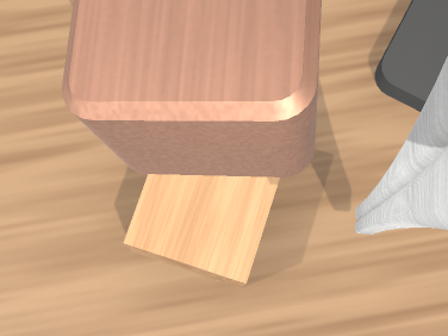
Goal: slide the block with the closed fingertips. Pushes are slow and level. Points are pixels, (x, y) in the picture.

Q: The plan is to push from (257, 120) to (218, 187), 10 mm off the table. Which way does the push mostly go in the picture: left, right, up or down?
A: down

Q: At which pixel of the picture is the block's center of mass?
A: (205, 209)

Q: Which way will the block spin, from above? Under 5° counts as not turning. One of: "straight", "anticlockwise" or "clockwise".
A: straight
